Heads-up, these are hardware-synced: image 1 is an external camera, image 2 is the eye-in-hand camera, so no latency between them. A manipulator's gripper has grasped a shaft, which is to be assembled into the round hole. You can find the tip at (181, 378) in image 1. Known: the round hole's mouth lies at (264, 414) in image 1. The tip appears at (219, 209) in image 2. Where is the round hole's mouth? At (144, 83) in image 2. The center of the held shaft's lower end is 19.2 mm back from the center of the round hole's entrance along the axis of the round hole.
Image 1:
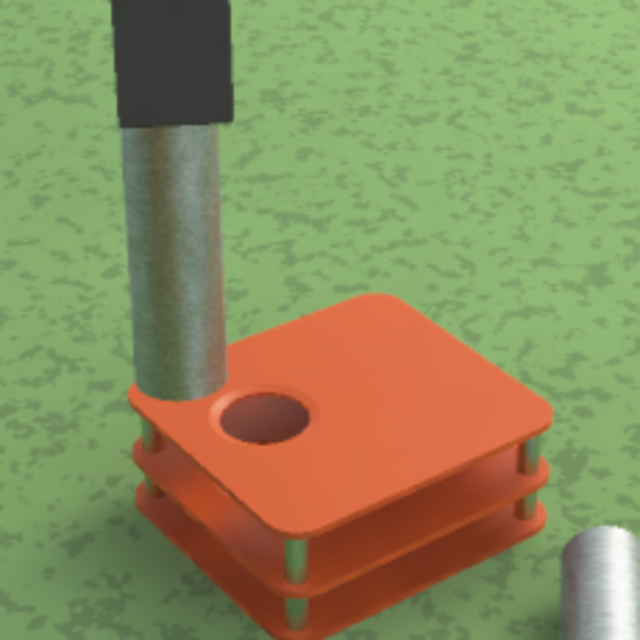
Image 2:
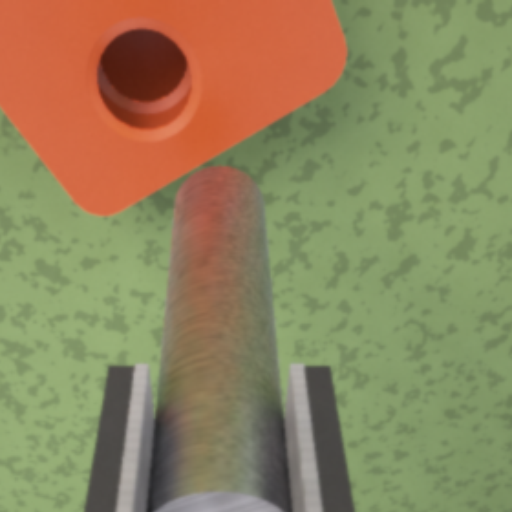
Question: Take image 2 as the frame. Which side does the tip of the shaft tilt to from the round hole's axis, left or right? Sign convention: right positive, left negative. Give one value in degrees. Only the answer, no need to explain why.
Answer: 5.0

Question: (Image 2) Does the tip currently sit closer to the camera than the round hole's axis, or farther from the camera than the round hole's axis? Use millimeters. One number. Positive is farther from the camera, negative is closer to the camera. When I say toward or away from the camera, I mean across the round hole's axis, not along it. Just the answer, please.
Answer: 18.0

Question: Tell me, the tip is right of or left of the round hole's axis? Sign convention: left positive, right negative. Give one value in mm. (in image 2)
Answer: -12.0

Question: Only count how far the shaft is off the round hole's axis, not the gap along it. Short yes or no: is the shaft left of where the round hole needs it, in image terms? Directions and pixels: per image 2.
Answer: No

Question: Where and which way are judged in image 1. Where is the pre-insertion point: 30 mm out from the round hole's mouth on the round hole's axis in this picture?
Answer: (261, 292)

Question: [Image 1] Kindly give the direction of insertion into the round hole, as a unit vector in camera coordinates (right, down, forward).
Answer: [-0.03, 0.87, 0.49]

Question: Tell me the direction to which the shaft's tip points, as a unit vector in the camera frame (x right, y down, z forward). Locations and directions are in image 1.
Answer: [-0.02, 0.91, 0.41]

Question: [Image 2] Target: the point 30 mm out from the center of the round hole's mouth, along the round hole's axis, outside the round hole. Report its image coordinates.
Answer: (146, 151)

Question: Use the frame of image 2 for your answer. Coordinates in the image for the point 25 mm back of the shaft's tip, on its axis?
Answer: (219, 282)

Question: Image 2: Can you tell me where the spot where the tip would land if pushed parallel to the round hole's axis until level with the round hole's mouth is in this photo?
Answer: (211, 165)

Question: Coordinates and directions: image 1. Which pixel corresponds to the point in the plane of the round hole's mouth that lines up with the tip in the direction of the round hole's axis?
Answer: (185, 458)
